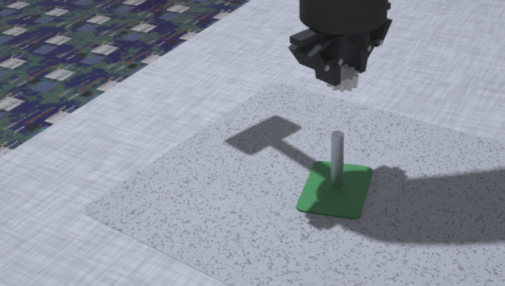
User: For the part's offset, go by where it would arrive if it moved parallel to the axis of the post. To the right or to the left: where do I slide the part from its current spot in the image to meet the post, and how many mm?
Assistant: To the left, 2.5 mm

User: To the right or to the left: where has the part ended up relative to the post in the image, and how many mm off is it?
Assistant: To the right, 2.5 mm

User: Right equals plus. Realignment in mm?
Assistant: -2.5 mm

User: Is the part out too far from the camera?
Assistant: Yes

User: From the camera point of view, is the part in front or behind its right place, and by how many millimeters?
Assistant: Behind, 2.5 mm

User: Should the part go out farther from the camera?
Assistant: No

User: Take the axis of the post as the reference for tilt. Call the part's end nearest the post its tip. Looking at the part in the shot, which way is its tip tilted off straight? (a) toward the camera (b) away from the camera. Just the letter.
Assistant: b

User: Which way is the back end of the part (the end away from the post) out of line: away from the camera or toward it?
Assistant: Toward it

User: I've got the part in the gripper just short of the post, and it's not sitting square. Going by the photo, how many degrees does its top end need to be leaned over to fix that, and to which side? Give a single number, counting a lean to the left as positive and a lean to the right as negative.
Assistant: 4°
